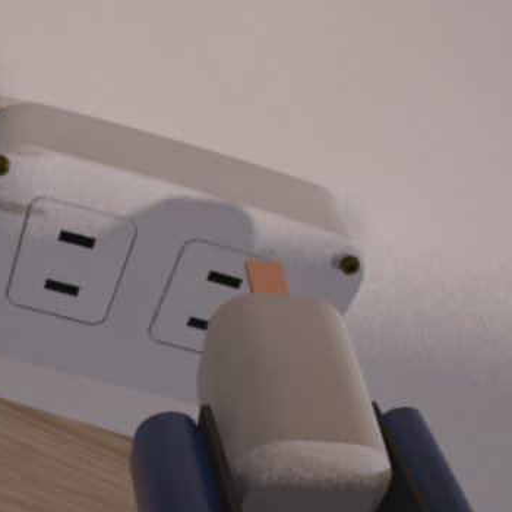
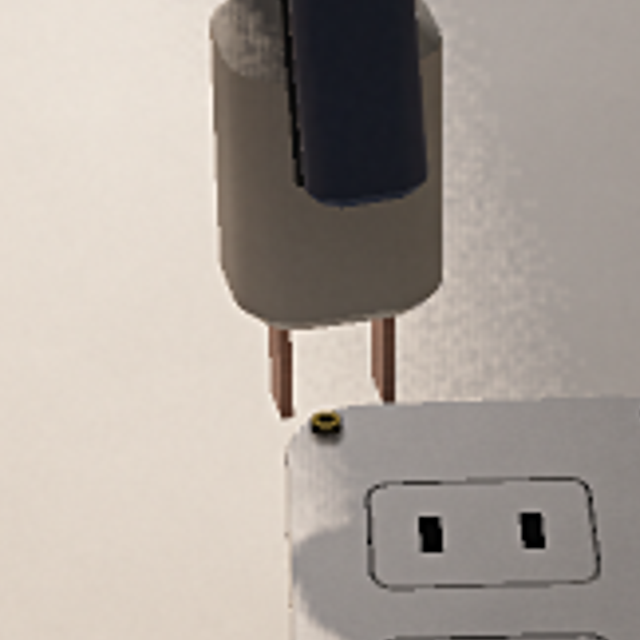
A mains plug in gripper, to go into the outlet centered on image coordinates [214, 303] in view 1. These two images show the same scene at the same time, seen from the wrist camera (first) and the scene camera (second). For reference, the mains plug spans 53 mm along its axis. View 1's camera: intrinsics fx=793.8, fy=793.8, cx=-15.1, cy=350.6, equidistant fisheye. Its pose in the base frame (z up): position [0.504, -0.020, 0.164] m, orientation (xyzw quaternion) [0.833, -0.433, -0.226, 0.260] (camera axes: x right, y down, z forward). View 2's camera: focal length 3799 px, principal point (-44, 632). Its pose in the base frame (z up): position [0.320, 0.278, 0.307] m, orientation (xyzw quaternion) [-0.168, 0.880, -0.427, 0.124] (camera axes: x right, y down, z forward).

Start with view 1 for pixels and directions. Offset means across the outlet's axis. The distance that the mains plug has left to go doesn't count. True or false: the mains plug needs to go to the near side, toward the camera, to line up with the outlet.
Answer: False
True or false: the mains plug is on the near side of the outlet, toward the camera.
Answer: True
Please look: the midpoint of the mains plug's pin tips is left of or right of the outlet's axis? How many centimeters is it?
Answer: 0.8 cm right
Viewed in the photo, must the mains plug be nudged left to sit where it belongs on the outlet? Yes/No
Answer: Yes
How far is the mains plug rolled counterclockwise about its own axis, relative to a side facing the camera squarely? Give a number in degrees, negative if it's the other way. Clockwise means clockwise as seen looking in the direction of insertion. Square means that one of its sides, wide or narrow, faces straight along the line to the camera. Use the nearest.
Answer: -23
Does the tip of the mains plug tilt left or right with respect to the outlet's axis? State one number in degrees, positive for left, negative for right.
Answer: 1
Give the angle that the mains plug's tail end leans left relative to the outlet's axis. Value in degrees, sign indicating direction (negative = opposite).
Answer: -1
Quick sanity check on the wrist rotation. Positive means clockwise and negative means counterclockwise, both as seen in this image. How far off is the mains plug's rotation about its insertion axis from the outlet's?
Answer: -11°
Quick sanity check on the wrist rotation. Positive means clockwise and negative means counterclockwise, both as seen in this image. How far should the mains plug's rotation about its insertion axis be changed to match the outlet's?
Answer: 11°
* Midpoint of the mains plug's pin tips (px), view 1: (255, 292)
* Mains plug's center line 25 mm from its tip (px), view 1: (275, 382)
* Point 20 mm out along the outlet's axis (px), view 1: (221, 362)
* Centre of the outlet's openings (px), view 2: (481, 532)
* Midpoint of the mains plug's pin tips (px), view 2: (332, 399)
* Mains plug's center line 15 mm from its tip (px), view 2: (330, 294)
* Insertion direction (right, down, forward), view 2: [0.07, 0.79, 0.60]
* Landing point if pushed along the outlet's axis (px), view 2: (335, 540)
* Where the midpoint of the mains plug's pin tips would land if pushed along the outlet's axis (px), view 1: (242, 232)
